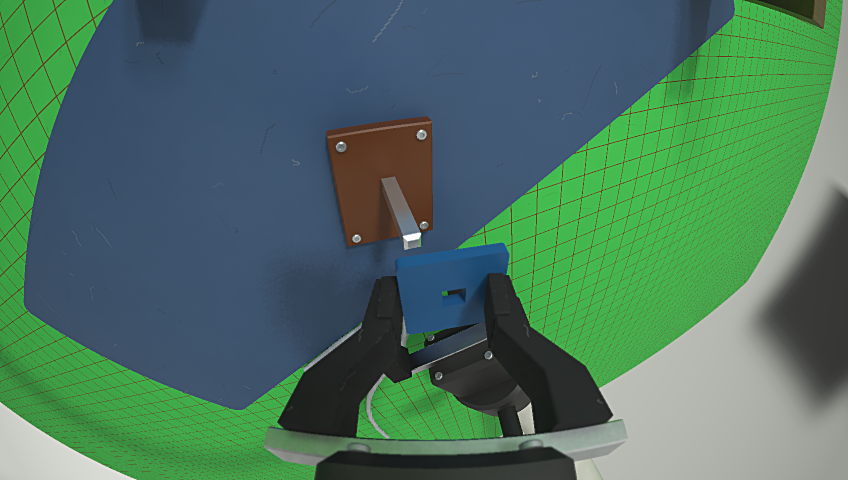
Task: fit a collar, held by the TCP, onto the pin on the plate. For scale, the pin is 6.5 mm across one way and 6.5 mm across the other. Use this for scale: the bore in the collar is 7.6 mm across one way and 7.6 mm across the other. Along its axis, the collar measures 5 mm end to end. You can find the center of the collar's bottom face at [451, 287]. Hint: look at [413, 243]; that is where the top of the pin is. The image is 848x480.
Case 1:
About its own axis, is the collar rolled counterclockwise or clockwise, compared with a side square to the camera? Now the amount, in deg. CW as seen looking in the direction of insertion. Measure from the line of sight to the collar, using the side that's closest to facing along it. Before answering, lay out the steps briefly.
Across its leading end, its midline runs from [400, 295] to [500, 279]
Square to the camera, that would run from [402, 300] to [500, 273]
So it's rolled about 10° clockwise
So: 10° clockwise

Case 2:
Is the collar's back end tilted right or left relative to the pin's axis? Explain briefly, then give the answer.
Leading end at [451, 287]
10 mm back along its center line: [457, 311]
If it were straight, that would be at [462, 309]
The difference has a component of 4.2 px left
At about 3.25 px/mm, that's 4.2 / 3.25 = 1.3 mm
Its back end leans asin(1.3 / 10) = 7° that way, so its leading end points right
So: left

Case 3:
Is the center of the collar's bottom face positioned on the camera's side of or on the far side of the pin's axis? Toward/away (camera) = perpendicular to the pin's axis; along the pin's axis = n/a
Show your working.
Leading end at [451, 287], pin at [413, 243]
Gap along the axis ≈ 21.9 mm
Pushed straight on, it lands at [431, 245]
Its miss has a component of 9.3 px away from the camera
Scale that way ≈ 2.0 px/mm
Offset = 9.3 / 2.0 = 4.6 mm
So: far side

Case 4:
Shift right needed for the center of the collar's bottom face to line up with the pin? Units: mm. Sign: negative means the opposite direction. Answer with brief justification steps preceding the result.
Leading end at [451, 287], pin at [413, 243]
Gap along the axis ≈ 21.9 mm
Pushed straight on, it lands at [431, 245]
Its miss has a component of 15.6 px right
Scale that way ≈ 2.72 px/mm
Offset = 15.6 / 2.72 = 5.7 mm
So: -5.7

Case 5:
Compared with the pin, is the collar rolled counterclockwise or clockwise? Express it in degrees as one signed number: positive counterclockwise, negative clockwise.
2

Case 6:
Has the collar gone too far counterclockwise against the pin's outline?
Yes

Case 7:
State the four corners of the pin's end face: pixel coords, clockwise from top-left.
[407, 240], [418, 238], [418, 246], [408, 248]

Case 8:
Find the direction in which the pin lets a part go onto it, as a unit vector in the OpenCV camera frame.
[-0.28, -0.61, 0.74]

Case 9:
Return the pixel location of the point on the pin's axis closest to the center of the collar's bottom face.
[431, 286]

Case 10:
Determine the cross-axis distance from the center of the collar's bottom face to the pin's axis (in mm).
7.4
